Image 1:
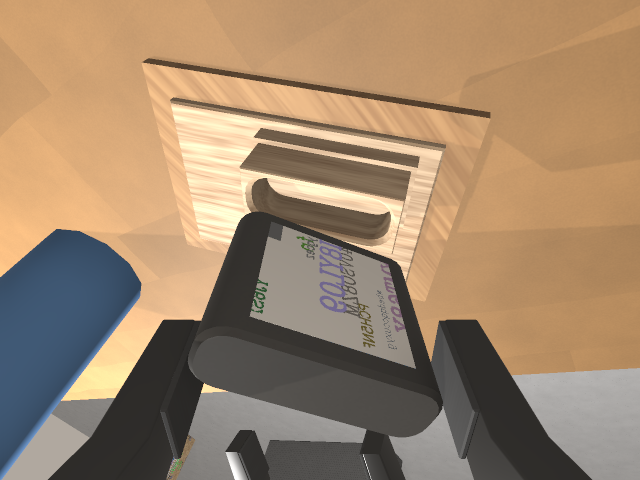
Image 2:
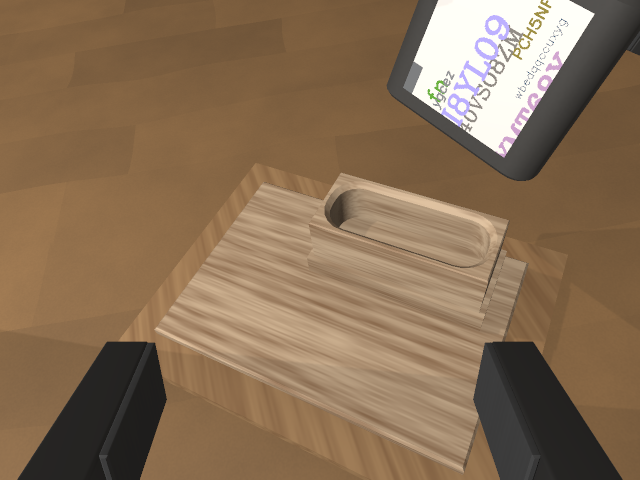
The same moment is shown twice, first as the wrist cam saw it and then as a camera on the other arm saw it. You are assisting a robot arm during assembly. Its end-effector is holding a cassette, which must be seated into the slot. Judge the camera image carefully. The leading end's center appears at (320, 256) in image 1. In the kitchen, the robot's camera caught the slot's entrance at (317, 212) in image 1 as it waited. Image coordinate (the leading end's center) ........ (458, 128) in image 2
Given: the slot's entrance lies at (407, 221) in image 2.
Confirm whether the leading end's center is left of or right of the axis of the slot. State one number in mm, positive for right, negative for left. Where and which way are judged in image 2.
+12

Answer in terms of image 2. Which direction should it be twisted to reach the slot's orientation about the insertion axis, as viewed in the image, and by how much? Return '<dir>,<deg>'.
counterclockwise,19

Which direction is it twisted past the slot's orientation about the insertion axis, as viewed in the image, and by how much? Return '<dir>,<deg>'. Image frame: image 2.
clockwise,19

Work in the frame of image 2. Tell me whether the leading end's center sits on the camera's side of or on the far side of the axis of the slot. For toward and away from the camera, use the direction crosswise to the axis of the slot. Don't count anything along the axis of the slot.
Far side

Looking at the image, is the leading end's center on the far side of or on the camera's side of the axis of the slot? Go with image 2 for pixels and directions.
Far side

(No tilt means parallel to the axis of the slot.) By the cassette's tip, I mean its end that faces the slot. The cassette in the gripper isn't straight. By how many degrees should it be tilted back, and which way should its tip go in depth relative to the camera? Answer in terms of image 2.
10°, tip away from the camera

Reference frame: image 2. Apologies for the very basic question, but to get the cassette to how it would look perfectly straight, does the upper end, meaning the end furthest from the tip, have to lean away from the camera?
No

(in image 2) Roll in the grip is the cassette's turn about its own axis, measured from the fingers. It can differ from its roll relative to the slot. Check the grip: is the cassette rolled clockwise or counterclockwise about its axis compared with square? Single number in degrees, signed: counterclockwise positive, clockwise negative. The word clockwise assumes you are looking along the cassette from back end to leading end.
-23
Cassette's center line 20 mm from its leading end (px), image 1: (320, 299)
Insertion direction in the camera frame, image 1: [0.27, -0.65, 0.71]
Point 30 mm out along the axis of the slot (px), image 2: (411, 154)
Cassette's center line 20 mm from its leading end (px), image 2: (491, 65)
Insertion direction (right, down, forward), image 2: [0.09, 0.61, 0.79]
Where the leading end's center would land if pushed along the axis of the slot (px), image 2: (446, 204)
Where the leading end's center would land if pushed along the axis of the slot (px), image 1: (345, 192)

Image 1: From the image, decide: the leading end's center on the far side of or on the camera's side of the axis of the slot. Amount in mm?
Camera's side, 14 mm

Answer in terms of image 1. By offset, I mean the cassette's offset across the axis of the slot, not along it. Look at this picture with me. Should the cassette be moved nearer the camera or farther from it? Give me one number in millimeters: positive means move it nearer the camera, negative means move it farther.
-14 mm
